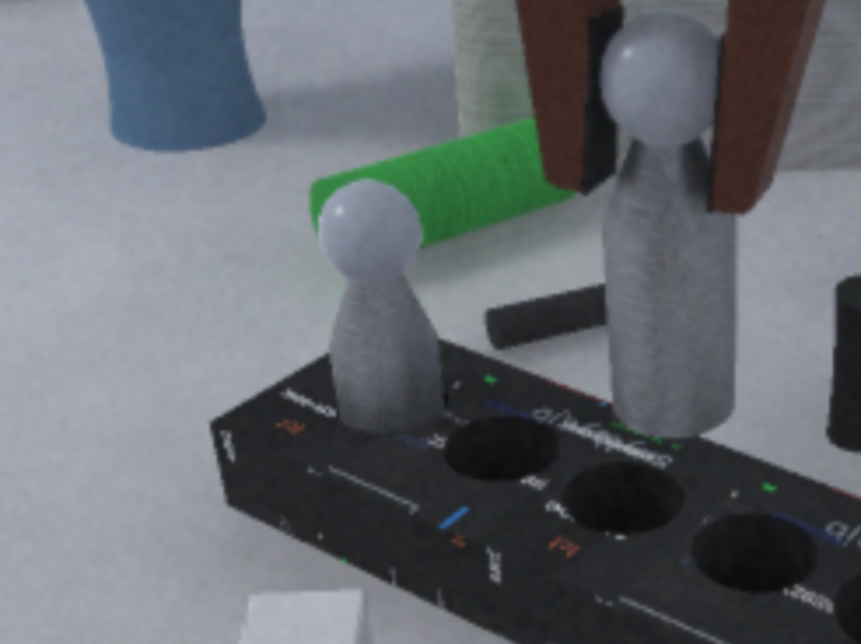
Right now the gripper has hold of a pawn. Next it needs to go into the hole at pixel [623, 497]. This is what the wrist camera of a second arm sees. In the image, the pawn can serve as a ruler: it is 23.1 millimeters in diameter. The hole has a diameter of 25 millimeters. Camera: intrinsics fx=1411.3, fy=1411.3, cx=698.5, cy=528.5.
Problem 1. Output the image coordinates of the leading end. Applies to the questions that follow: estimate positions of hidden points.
(674, 404)
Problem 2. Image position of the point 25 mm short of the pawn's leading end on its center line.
(670, 286)
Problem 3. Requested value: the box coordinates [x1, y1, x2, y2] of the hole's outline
[561, 462, 683, 534]
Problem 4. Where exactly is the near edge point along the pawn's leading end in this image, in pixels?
(674, 438)
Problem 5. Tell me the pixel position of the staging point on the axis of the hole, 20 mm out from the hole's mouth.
(622, 414)
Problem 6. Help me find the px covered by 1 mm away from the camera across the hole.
2.9
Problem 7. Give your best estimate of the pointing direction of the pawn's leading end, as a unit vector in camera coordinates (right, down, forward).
[0.01, 0.77, 0.64]
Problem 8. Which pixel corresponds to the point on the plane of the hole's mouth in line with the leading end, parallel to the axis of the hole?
(671, 524)
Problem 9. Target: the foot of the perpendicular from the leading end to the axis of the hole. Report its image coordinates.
(622, 378)
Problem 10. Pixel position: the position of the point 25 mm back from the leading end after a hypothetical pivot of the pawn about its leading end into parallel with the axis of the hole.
(676, 284)
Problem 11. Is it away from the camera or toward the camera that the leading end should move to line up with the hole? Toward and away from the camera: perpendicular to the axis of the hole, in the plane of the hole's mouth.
away
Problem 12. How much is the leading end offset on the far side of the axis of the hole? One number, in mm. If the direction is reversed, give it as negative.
-9
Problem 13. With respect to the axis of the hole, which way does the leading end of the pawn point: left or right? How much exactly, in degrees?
2.3° right
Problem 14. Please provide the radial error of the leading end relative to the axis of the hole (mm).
13
